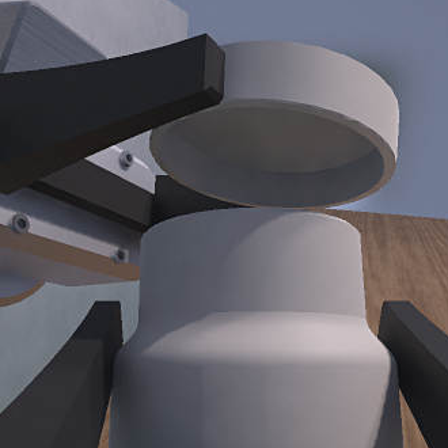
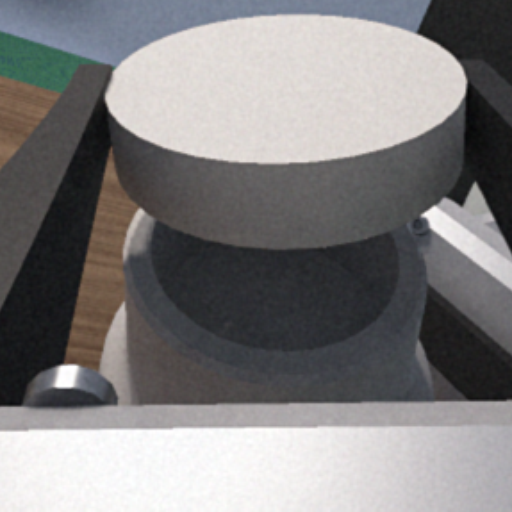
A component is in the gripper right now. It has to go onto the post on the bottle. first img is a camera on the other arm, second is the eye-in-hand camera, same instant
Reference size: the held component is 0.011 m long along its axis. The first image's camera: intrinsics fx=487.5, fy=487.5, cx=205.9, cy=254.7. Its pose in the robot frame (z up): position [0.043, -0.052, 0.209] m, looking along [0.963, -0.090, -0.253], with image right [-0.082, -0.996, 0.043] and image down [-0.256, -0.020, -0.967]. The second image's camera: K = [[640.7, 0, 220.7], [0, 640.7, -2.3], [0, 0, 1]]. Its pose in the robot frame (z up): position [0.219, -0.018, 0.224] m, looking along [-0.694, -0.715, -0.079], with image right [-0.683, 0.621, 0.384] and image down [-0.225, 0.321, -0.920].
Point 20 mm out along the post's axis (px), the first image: (246, 150)
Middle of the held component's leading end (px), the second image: (283, 139)
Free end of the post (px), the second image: (273, 241)
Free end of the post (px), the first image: (248, 239)
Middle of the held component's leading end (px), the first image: (267, 167)
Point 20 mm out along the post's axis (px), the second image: (281, 128)
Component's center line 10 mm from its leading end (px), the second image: (280, 76)
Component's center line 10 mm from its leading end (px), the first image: (273, 124)
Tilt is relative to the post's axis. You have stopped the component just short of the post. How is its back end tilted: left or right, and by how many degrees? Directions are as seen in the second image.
Left, 6°
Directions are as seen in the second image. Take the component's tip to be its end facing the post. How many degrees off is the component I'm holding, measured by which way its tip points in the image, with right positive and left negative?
6°
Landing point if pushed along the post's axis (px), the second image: (278, 216)
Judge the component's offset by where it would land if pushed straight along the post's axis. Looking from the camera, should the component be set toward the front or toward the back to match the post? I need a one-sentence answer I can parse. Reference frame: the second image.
It should be set toward the front.
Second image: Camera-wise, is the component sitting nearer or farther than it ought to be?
farther
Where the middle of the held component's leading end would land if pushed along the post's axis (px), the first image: (269, 234)
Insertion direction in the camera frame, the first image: [0.00, 0.98, -0.22]
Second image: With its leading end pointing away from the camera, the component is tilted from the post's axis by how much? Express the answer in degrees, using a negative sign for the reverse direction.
-6
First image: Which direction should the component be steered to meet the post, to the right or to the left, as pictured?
It should be steered to the left.
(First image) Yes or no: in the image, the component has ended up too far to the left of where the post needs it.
No
